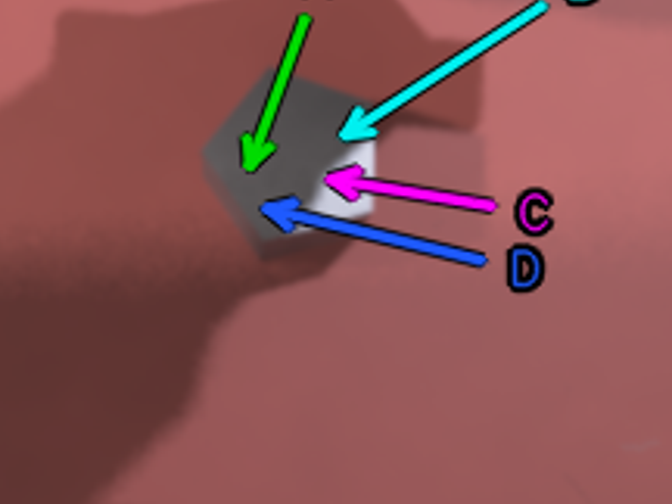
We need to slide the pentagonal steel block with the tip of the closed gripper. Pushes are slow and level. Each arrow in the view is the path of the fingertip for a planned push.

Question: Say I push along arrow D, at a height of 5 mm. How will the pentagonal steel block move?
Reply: It slides, and turns clockwise by about 65° (seen from above).
